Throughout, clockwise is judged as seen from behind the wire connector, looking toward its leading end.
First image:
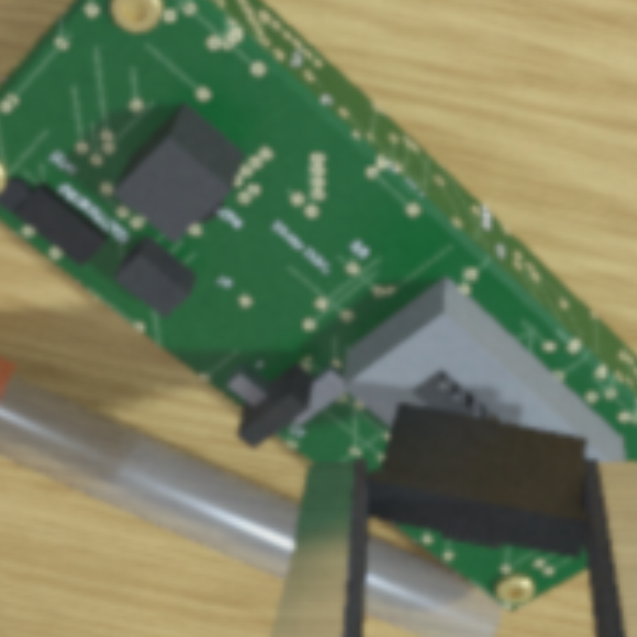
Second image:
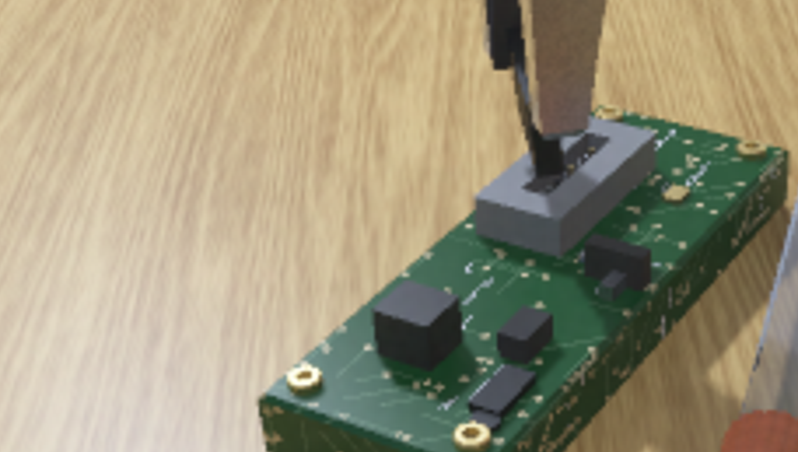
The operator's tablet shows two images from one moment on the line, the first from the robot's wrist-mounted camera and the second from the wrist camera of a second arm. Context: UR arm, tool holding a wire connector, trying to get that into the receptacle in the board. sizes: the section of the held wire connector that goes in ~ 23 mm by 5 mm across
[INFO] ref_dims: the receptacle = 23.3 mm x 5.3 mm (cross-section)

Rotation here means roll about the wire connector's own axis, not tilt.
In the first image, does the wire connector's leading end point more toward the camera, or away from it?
Away
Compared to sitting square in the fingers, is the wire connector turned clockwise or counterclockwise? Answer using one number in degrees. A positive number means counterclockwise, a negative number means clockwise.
-8
